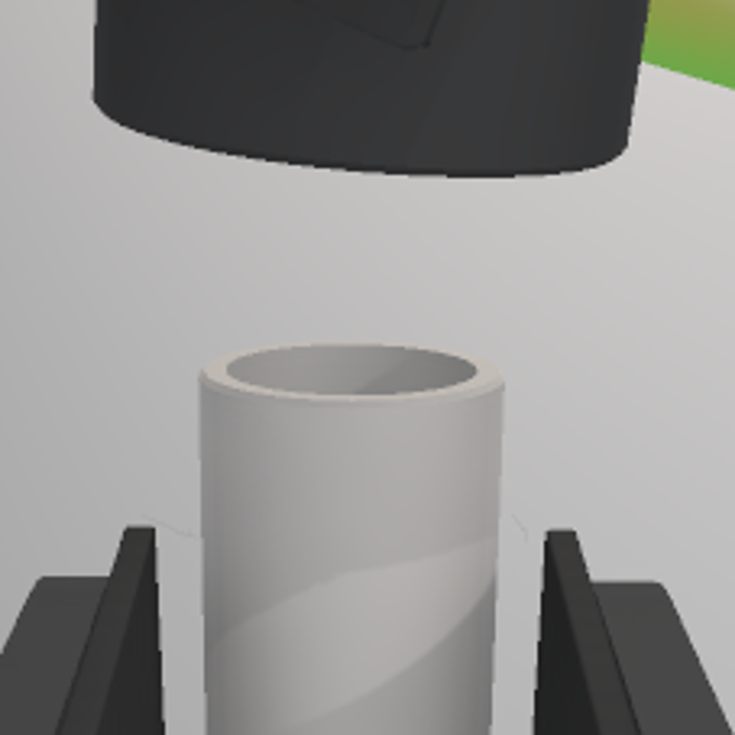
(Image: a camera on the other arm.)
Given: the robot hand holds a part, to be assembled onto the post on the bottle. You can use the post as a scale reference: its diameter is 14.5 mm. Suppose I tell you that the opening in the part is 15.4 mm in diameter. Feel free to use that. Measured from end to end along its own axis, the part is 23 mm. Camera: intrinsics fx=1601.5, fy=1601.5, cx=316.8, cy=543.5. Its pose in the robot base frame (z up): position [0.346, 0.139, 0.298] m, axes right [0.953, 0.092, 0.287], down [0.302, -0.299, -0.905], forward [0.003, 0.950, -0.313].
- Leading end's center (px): [359, 124]
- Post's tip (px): [351, 368]
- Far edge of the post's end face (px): [351, 339]
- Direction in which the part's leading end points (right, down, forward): [-0.08, 0.91, 0.40]
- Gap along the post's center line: 12.0 mm
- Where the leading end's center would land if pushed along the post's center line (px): [356, 448]
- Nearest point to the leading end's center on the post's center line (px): [353, 105]
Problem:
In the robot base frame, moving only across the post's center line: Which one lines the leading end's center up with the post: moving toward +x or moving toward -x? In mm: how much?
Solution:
-x, 1.3 mm
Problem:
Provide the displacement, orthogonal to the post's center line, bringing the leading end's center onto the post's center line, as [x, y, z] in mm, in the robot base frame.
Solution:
[-1.3, 15.2, -0.3]
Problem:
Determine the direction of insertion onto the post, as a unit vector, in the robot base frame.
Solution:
[0.29, 0.01, -0.96]
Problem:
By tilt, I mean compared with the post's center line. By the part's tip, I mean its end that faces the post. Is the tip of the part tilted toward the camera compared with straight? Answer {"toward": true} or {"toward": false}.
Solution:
{"toward": false}
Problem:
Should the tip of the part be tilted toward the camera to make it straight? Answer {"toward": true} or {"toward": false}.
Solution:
{"toward": true}
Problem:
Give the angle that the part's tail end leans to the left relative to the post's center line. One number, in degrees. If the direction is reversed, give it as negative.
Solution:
-4.7
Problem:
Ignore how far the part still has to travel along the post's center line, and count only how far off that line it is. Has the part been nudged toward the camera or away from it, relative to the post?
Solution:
Toward it
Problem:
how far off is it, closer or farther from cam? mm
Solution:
closer, 15.2 mm
